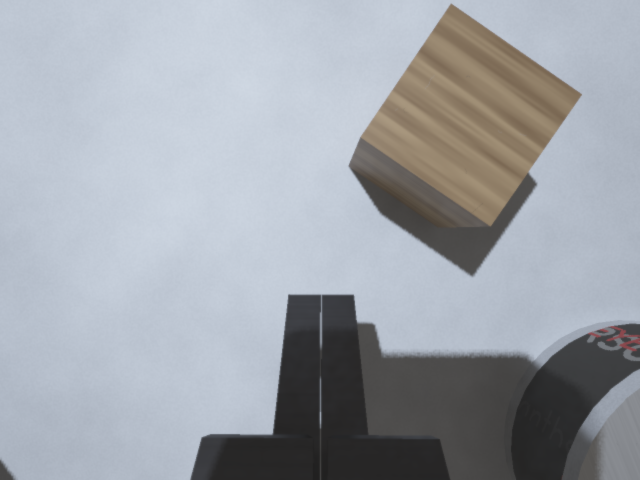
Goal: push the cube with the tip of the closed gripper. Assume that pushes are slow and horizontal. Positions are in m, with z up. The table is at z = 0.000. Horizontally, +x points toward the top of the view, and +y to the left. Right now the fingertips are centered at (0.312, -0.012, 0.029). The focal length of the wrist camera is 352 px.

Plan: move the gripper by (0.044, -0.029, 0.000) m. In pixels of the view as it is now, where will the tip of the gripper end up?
(426, 160)

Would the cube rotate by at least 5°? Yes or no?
No
